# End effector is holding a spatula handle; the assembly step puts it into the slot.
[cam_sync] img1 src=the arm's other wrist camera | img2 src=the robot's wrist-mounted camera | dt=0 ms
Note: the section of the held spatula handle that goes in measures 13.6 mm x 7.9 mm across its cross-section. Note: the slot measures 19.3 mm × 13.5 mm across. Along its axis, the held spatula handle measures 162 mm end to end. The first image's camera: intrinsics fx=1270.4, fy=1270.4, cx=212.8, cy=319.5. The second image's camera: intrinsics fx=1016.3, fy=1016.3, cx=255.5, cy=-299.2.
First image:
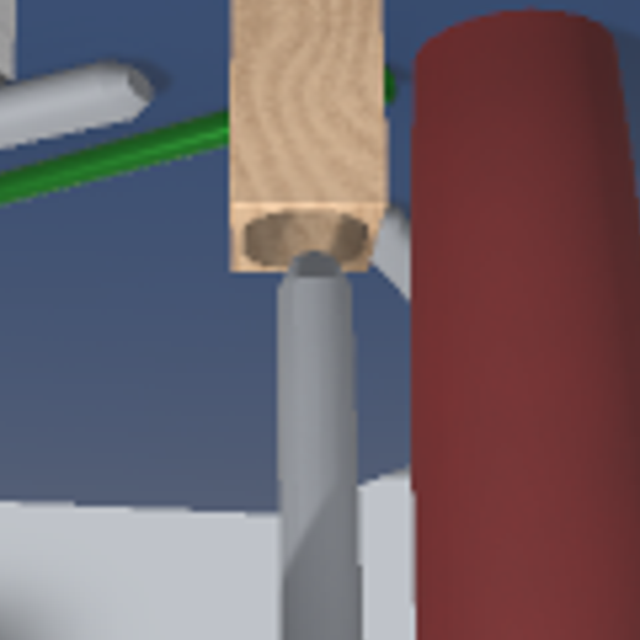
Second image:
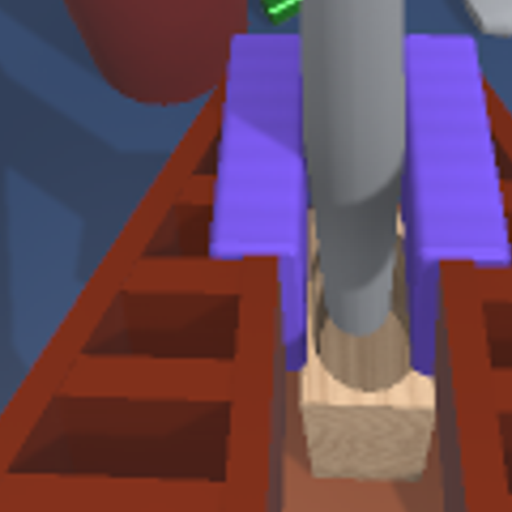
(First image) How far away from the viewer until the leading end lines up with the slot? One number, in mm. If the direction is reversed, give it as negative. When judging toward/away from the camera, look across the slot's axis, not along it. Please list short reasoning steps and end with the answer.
The first image: leading end at (312, 266), slot at (304, 241)
The second image: leading end at (356, 278), slot at (365, 300)
Let g be the gap along the axis, d the offset away from the first image's camera, and s the offset to the right in the first image
s ≈ 0.9 mm
In the first image it looks 2.7 mm out along the axis: 0.94 g + 0.34 d = 2.7
In the second image it looks 2.3 mm out along the axis: 0.26 g + 0.96 d - 0.09 s = 2.3
Solving: g = 2.2 mm, d = 1.9 mm
So: -1.9
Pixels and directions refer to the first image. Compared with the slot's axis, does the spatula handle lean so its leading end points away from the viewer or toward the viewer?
Away
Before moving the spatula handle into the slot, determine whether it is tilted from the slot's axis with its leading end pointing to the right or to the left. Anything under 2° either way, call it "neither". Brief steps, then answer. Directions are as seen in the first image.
Leading end at (312, 266)
30 mm back along its center line: (318, 537)
If it were straight, that would be at (316, 541)
The difference has a component of 2.4 px to the right
At about 9.78 px/mm, that's 2.4 / 9.78 = 0.2 mm
Its rear end leans asin(0.2 / 30) = 0° that way
So: neither
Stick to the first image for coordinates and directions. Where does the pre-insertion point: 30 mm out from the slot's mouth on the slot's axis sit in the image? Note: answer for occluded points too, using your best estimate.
(307, 517)
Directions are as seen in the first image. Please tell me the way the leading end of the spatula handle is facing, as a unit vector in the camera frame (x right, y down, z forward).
[0.01, -0.93, 0.36]
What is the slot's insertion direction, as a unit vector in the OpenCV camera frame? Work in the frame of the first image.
[0.01, -0.96, 0.28]
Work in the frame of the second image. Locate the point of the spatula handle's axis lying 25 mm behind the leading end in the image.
(355, 223)
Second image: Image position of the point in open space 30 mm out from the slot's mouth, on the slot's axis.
(366, 213)
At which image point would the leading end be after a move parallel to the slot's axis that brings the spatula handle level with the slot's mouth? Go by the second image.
(356, 284)
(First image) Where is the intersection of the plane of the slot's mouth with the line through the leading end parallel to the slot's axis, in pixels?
(312, 247)
